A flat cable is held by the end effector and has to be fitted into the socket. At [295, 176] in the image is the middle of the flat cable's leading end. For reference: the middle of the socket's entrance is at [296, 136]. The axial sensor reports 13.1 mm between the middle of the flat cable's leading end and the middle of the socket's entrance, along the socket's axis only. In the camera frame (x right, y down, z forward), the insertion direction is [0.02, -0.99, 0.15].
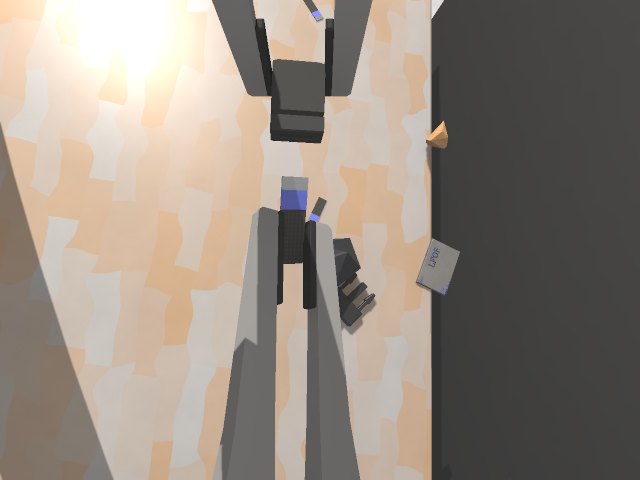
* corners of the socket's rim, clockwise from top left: [281, 134], [312, 136], [311, 139], [281, 137]
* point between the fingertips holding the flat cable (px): [294, 217]
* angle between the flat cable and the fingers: 31 deg
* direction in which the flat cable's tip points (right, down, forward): [0.07, -0.98, -0.20]
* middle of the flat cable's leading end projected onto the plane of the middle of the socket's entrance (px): [296, 136]

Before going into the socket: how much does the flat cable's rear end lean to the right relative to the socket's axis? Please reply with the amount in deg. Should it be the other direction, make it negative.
-2

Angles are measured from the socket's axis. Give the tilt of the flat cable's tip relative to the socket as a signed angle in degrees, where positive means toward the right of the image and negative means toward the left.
+2°

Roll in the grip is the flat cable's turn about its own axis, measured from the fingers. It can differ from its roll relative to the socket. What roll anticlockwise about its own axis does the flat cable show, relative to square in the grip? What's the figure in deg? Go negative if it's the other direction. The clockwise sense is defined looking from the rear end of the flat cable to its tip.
+12

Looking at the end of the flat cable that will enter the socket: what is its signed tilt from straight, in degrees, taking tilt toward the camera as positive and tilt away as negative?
20°

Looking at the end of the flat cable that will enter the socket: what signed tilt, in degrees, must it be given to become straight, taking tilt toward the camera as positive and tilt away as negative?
-20°

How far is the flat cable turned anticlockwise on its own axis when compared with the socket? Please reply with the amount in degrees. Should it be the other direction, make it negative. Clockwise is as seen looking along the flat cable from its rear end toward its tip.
-17
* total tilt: 20 deg
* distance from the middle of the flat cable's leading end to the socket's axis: 0.1 cm
